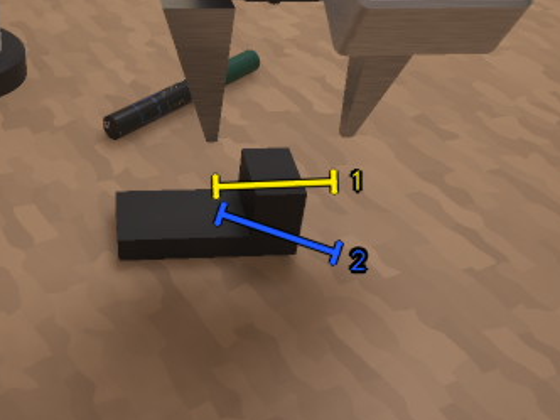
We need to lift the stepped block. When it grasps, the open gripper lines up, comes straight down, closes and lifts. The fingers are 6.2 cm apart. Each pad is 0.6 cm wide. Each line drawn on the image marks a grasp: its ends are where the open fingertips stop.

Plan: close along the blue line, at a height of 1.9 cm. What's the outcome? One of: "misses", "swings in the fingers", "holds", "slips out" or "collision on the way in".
slips out
